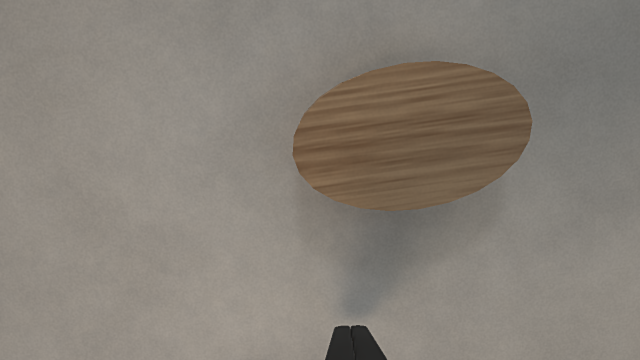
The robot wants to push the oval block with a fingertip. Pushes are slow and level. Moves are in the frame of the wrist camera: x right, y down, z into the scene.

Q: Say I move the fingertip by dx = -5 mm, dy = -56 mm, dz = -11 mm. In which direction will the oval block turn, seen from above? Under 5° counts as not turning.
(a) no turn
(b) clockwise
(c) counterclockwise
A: b

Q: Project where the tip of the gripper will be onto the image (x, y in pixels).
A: (332, 134)

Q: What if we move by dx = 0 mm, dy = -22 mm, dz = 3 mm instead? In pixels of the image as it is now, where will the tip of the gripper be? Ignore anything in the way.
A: (349, 253)

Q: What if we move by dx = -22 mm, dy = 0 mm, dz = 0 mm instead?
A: (274, 335)

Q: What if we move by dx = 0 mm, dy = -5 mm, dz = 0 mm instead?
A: (350, 315)

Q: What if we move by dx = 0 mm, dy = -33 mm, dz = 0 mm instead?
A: (350, 216)
